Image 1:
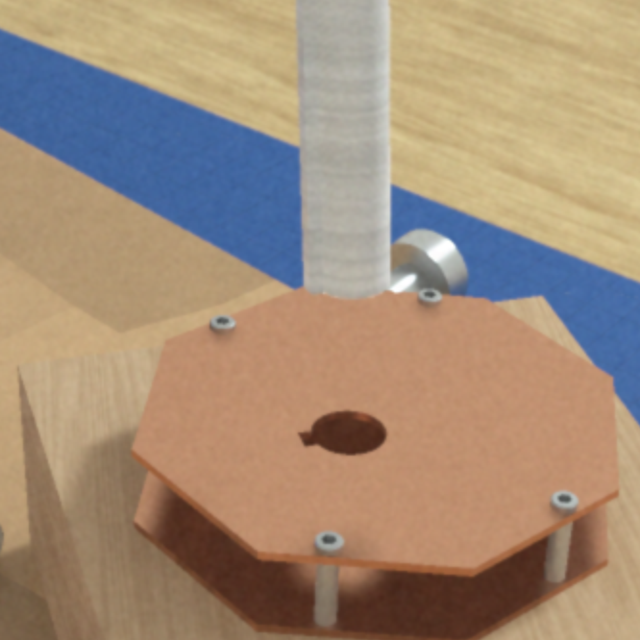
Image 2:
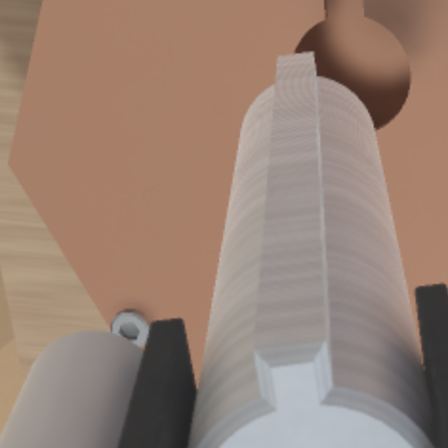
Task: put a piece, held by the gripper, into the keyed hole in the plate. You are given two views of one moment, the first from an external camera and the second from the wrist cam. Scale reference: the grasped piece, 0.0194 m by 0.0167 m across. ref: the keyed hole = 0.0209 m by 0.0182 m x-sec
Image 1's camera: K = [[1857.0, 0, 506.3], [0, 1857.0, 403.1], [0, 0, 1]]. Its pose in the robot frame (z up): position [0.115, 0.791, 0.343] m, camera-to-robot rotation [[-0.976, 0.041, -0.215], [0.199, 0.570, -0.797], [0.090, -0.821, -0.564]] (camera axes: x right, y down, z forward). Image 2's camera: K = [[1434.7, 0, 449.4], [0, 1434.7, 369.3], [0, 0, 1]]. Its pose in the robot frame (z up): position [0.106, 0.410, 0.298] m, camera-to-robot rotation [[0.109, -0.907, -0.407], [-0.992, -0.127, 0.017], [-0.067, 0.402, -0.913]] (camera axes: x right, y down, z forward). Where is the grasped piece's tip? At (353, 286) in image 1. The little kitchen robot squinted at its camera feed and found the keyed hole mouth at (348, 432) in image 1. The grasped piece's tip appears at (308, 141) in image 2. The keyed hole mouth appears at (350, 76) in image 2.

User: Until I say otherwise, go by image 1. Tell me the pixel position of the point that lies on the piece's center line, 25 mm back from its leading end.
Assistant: (351, 181)
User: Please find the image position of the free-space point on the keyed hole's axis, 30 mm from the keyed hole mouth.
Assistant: (354, 326)
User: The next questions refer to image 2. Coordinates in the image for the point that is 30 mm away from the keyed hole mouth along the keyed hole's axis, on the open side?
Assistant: (320, 125)
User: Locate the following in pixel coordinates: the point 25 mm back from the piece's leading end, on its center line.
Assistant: (309, 195)
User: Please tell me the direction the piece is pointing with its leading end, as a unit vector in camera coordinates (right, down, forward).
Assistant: [-0.10, -0.38, 0.92]
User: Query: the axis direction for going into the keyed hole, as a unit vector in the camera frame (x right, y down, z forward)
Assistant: [0.07, -0.40, 0.91]
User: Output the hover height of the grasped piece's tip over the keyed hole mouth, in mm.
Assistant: 41 mm
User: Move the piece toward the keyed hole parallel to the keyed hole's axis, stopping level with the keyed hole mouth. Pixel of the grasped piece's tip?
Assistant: (350, 71)
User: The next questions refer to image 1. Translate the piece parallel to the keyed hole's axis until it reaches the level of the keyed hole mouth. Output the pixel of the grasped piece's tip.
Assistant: (346, 432)
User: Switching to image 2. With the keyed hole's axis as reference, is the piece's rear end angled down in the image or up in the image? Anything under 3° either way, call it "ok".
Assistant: ok
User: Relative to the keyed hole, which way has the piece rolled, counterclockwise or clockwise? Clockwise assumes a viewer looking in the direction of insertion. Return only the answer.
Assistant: counterclockwise
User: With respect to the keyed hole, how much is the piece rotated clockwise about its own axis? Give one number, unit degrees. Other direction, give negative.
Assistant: -2
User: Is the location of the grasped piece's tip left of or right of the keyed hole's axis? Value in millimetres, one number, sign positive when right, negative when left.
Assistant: 0
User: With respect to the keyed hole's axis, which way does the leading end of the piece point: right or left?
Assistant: left
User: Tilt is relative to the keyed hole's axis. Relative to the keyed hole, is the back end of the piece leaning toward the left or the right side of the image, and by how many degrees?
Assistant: Toward the right side, 9 degrees
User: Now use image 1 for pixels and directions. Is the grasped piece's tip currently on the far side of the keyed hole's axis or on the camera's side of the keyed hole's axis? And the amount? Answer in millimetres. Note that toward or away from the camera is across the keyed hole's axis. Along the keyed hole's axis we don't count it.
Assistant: 0 mm
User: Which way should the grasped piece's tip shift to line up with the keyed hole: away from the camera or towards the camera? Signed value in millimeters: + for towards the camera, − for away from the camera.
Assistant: 0
